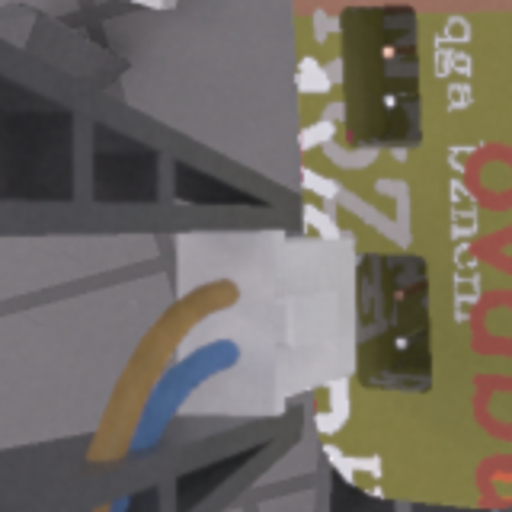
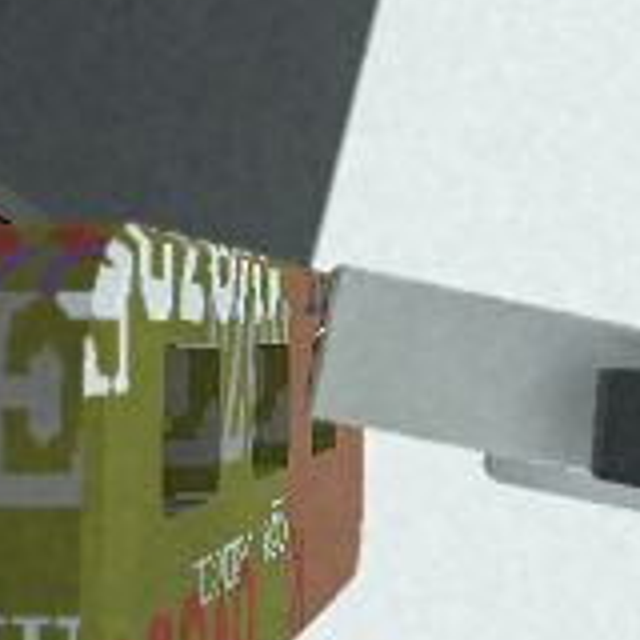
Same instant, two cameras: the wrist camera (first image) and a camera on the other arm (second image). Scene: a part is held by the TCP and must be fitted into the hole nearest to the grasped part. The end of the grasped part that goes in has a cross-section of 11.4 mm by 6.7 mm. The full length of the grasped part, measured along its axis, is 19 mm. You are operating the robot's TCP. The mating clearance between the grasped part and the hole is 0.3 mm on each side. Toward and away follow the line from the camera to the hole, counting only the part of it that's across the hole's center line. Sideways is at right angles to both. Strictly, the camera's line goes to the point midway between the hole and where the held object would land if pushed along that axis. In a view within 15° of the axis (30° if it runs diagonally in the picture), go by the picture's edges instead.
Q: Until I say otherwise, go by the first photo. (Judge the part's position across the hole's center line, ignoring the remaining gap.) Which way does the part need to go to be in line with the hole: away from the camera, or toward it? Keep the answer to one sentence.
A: It needs to go toward the camera.
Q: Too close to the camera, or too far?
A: Too far.
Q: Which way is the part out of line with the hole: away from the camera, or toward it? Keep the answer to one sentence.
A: It is out of line away from the camera.
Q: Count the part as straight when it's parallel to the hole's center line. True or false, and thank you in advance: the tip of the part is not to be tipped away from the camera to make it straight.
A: True
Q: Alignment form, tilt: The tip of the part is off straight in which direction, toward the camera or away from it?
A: The tip is off straight by 14.3° away from the camera.
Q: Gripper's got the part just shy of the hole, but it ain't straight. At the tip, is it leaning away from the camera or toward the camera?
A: Away
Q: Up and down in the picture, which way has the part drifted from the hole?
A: Up
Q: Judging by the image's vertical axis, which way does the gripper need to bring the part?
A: Down
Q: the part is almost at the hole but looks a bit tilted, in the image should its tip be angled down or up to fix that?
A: its tip should be angled up.
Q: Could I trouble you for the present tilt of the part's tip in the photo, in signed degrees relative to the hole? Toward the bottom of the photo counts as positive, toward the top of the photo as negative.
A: +3.6°
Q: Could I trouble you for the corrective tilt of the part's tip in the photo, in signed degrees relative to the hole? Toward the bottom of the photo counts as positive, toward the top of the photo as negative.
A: -3.6°
